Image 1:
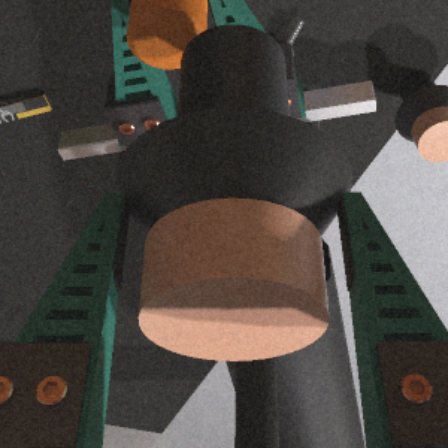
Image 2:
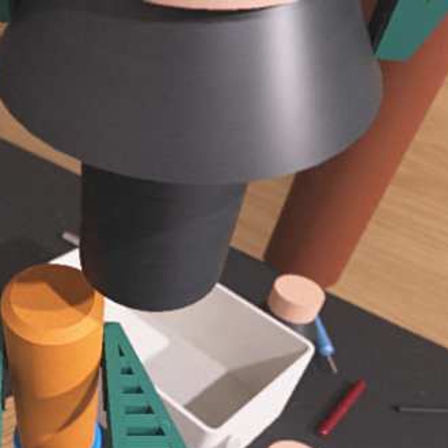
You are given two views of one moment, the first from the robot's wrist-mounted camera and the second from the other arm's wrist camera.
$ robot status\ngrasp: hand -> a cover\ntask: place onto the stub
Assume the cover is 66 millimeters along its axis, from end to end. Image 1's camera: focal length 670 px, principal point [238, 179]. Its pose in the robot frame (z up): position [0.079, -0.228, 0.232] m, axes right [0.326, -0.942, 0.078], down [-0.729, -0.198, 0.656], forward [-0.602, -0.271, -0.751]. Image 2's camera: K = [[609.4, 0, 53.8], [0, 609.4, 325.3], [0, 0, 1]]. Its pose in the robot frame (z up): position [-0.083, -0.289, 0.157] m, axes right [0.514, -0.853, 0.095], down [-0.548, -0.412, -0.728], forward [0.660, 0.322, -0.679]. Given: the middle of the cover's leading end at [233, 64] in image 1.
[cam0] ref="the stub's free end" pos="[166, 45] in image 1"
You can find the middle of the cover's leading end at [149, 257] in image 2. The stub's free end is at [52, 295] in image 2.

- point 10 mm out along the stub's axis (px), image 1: [163, 73]
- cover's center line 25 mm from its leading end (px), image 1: [233, 145]
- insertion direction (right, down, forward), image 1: [-0.01, -0.80, 0.61]
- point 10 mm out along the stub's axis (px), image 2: [51, 259]
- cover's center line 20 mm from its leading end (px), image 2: [164, 164]
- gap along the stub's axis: 10.6 mm
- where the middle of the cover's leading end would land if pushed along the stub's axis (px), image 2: [143, 295]
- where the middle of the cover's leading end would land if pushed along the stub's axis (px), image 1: [233, 35]
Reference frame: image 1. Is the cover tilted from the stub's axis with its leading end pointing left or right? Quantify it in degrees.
0 degrees
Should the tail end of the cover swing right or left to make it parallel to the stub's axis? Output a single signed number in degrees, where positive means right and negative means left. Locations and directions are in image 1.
0
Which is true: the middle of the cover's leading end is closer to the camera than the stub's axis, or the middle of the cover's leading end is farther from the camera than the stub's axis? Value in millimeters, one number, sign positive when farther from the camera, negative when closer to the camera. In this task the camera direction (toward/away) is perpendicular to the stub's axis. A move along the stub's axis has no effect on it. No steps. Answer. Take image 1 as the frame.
-4.6
